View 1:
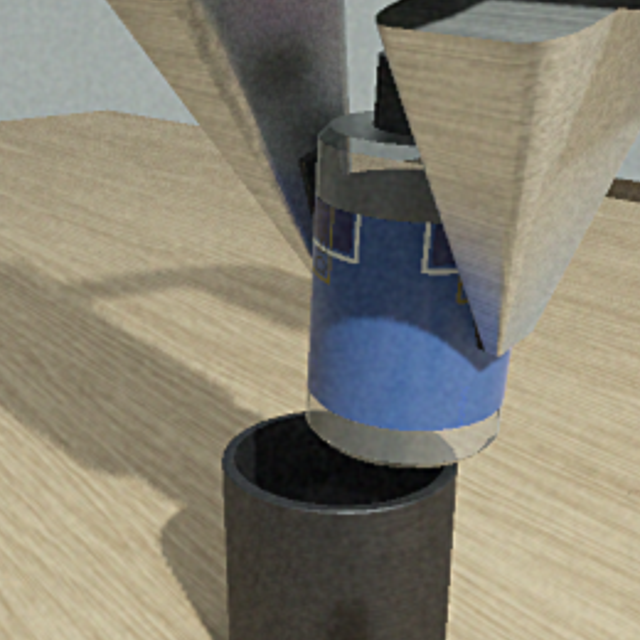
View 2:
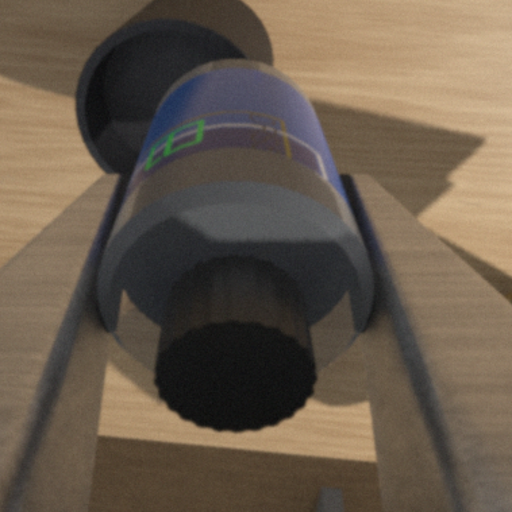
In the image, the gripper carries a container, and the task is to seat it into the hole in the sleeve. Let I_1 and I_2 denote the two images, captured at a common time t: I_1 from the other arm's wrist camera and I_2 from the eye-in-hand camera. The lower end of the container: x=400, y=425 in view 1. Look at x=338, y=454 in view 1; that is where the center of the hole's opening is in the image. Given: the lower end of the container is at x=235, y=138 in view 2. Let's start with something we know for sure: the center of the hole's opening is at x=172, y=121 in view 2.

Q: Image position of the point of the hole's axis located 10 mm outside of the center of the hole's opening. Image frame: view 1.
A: x=338, y=413

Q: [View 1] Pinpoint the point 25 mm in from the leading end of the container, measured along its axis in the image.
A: x=411, y=310

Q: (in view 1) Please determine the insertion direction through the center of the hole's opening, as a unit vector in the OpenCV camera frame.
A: [0.04, 0.91, 0.41]

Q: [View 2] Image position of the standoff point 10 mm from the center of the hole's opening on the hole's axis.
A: x=165, y=136

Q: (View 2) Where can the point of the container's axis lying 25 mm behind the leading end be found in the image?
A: x=235, y=189

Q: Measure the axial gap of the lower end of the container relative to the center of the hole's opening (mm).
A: 13

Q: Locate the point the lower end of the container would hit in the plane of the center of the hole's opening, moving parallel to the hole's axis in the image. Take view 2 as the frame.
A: x=239, y=118

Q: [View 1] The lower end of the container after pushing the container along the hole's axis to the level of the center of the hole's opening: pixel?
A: x=398, y=481

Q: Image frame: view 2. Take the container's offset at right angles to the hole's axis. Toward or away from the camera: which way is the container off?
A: Toward the camera

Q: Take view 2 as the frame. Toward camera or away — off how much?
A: 7 mm toward the camera.

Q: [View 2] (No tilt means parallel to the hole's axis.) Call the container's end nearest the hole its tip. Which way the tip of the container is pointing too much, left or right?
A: It points too much to the left.

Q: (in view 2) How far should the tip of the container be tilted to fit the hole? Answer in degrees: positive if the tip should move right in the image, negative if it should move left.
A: +4°

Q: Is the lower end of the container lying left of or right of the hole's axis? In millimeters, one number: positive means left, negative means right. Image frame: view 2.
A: -16

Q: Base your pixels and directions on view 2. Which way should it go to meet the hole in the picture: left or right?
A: Left

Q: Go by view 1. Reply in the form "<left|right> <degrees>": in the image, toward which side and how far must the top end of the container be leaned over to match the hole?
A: left 3

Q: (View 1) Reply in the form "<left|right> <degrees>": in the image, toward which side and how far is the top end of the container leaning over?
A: right 3
